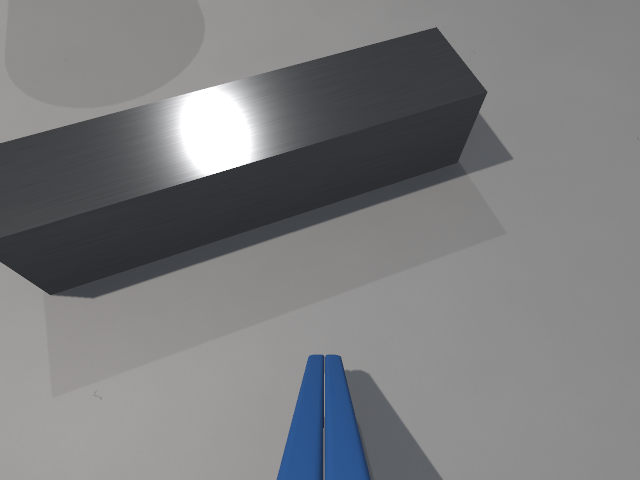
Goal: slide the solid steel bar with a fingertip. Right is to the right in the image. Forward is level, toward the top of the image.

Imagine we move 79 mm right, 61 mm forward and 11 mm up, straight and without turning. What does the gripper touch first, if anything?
Nothing
